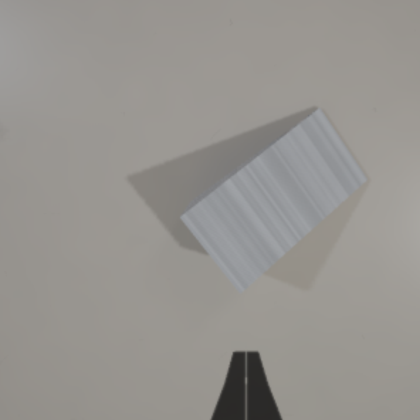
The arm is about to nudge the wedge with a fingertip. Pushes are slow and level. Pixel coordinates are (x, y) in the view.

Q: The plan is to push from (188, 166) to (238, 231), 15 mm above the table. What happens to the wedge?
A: It slides, and turns counterclockwise by about 30° (seen from above).
